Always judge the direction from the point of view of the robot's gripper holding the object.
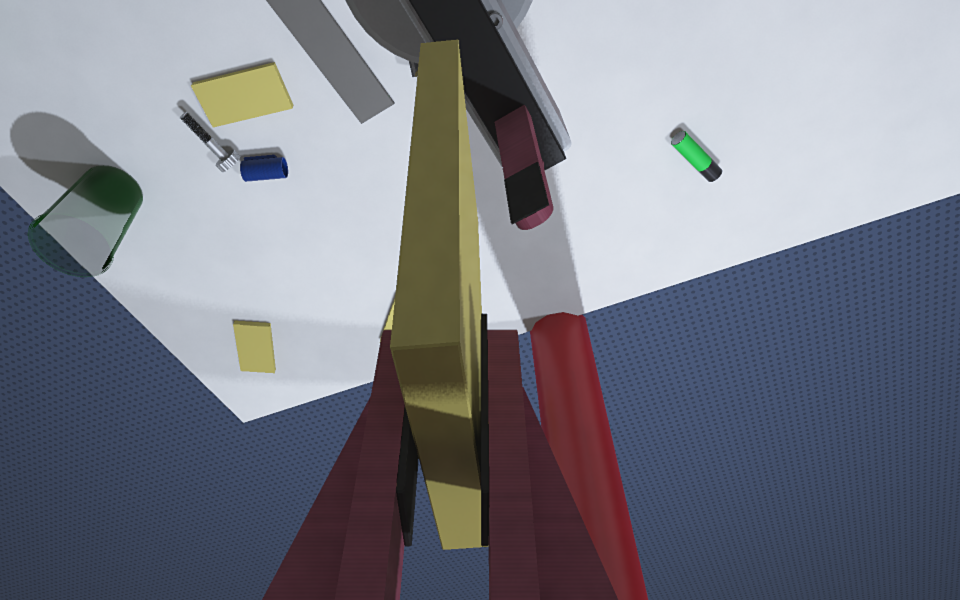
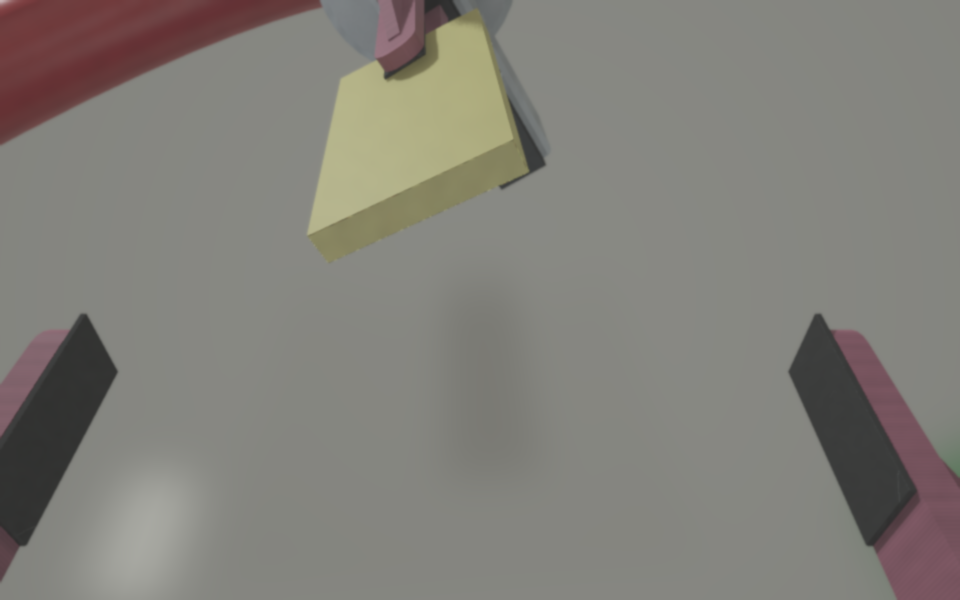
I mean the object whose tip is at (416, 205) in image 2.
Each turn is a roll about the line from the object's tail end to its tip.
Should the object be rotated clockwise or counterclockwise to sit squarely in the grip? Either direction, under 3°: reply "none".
Clockwise
